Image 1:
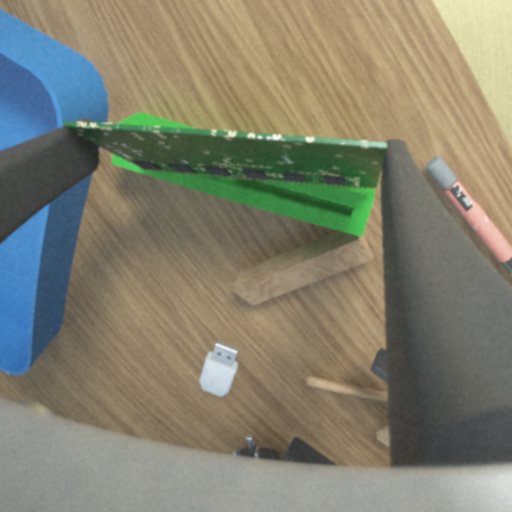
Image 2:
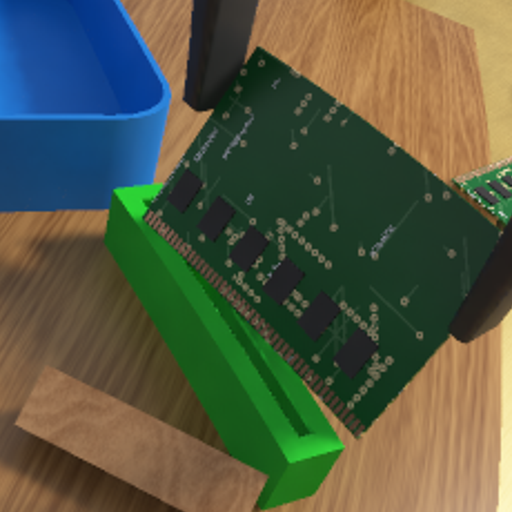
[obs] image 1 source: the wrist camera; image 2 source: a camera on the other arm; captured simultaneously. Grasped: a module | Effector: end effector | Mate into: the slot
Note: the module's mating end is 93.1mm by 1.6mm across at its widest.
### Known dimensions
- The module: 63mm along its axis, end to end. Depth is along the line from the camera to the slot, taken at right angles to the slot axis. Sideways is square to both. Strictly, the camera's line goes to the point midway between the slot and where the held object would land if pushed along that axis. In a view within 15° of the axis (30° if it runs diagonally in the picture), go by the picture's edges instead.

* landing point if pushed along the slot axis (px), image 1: (255, 177)
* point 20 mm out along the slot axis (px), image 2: (237, 246)
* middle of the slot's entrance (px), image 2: (219, 300)
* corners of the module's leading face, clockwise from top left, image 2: (145, 222), (149, 223), (353, 433), (350, 433)
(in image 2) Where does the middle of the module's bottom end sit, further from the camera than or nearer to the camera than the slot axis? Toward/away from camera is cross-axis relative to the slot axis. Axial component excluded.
nearer
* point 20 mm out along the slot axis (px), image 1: (219, 198)
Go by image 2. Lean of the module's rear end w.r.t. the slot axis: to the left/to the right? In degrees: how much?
right, 16.6 deg
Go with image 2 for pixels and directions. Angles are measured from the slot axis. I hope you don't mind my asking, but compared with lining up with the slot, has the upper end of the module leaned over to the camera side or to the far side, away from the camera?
Far side
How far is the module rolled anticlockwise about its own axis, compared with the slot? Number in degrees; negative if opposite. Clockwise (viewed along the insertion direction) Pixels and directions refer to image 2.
11.8
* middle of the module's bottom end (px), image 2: (243, 317)
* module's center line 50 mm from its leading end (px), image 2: (353, 172)
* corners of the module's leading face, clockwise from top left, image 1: (151, 167), (370, 184), (369, 189), (150, 171)
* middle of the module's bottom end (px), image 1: (255, 178)
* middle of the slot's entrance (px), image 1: (234, 179)
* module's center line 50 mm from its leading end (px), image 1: (220, 145)
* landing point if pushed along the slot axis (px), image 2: (243, 319)
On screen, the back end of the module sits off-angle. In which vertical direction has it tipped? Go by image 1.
Up
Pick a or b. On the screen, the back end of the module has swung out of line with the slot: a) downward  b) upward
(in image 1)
b
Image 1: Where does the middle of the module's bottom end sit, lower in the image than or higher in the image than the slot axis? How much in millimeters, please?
higher, 0.6 mm
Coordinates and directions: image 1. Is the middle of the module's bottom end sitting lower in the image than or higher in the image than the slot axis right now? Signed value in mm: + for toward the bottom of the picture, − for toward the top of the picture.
-0.6
